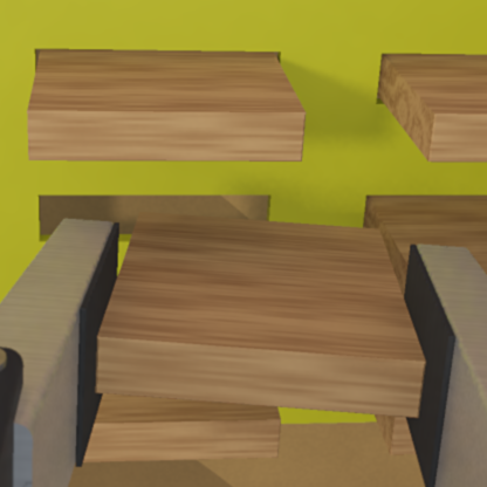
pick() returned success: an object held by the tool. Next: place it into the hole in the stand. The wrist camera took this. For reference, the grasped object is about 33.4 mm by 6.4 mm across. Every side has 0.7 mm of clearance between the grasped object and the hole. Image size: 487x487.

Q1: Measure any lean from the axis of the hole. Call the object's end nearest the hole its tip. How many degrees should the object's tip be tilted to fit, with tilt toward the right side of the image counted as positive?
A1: -6°
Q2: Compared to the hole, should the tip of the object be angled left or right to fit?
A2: Left.
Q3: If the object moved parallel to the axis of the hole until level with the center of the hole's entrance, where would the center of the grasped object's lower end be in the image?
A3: (246, 204)
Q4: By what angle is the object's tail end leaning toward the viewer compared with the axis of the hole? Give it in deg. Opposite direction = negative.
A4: 8
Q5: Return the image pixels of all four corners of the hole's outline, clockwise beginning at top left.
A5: (38, 195), (270, 195), (267, 241), (39, 241)
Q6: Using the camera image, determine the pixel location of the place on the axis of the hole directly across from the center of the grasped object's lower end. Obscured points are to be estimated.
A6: (159, 256)
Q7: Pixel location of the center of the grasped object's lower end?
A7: (257, 241)
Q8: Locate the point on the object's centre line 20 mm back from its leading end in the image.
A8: (257, 298)
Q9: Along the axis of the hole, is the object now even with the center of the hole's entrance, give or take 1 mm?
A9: no
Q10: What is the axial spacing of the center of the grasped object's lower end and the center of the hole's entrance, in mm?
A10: 12
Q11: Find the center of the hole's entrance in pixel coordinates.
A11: (155, 218)
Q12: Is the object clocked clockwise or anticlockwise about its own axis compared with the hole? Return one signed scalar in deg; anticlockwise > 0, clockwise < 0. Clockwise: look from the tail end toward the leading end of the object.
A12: -1
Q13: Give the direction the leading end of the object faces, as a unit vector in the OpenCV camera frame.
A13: [0.05, -0.27, 0.96]
